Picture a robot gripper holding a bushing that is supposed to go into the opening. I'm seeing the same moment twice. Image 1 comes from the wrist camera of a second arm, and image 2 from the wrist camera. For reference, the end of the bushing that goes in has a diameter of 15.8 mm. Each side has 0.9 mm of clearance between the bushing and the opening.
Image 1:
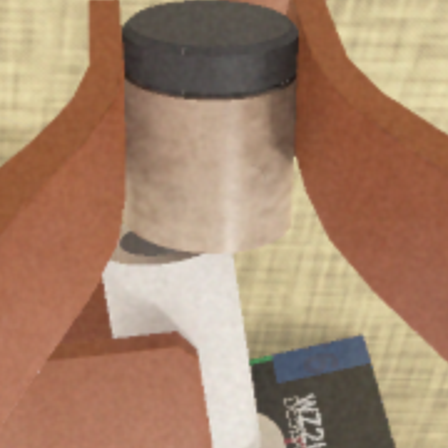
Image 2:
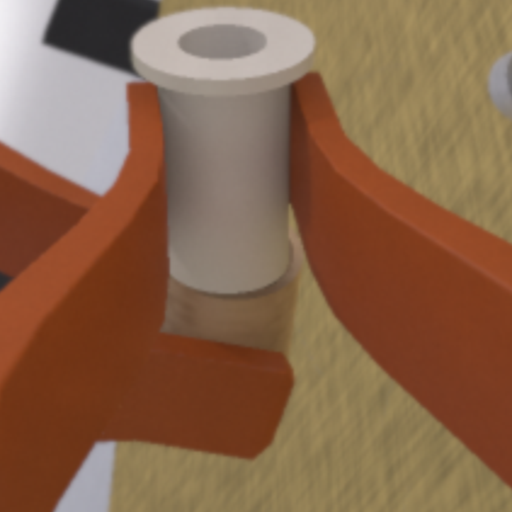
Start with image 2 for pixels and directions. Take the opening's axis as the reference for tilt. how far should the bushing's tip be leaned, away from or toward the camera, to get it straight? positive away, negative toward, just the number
+8°
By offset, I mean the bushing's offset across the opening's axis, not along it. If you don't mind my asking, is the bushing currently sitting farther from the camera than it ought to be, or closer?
closer
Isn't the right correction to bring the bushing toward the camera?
No
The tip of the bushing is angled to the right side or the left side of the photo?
It is angled to the right side.
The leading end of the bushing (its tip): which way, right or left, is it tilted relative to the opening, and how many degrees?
Right, 5°
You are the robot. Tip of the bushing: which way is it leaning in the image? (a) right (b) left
a
